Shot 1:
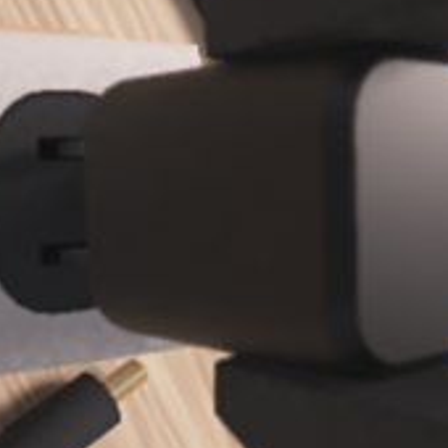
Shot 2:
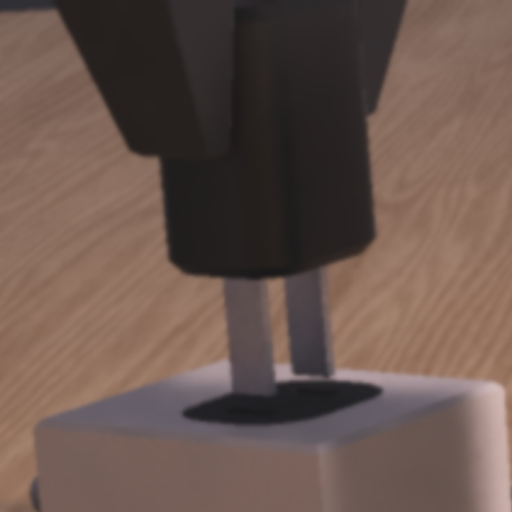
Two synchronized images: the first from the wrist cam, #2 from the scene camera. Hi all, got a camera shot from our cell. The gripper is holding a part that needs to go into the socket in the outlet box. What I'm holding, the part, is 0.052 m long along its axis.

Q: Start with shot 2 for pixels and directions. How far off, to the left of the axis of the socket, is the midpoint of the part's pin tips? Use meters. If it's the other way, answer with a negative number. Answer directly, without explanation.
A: -0.0003
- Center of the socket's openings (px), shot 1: (68, 201)
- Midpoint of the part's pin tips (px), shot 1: (80, 201)
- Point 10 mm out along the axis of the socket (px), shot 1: (113, 202)
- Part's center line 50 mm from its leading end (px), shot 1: (414, 209)
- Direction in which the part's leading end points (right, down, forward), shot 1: [-0.54, -0.02, 0.84]
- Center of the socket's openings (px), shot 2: (283, 401)
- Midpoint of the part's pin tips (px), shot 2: (284, 385)
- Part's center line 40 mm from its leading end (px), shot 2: (259, 86)
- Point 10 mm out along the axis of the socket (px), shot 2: (277, 327)
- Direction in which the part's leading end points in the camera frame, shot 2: [0.07, 0.96, 0.26]
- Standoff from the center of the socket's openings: 0.0022 m
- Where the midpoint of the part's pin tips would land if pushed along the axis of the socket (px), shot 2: (285, 401)
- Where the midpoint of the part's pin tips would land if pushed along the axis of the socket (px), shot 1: (71, 201)
